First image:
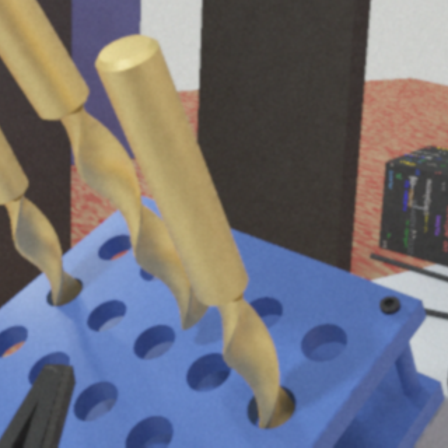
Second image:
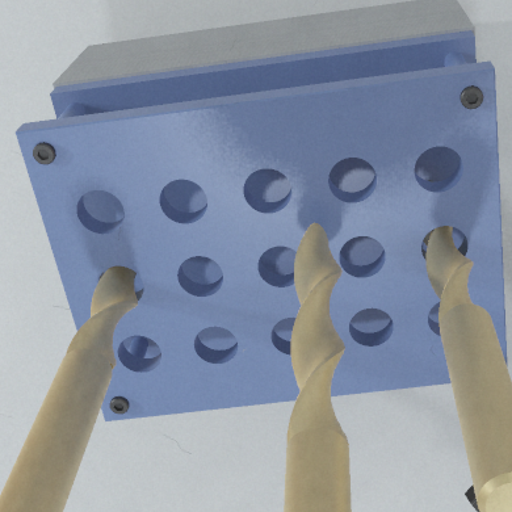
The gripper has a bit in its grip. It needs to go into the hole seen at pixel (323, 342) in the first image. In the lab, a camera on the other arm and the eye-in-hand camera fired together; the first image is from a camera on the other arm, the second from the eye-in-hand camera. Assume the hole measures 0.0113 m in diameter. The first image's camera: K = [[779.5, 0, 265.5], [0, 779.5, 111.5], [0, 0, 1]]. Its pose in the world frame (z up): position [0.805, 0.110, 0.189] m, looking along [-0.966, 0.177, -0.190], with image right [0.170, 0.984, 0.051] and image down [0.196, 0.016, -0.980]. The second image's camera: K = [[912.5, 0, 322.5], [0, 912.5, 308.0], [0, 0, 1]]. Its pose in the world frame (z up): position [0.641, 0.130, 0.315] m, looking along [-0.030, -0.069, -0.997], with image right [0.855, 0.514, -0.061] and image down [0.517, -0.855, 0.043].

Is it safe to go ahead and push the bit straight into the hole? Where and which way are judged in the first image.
No. Tilt the bit's tail end 6° right and 3° away from the camera, pivoting on its leading end. Move the bit 25.9 mm right and 18.3 mm towards the camera. Then guide it straight in.
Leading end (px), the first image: (196, 313)
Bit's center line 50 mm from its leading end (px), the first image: (104, 166)
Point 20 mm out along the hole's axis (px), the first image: (303, 281)
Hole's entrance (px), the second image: (438, 169)
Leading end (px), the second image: (318, 242)
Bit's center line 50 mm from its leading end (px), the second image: (317, 383)
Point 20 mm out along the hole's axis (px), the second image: (449, 203)
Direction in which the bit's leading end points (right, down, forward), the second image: [0.00, -0.58, 0.81]
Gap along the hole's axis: 6.9 mm
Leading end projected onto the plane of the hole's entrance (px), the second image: (318, 230)
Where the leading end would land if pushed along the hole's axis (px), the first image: (204, 332)
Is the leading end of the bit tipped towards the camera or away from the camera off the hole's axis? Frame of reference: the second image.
Towards
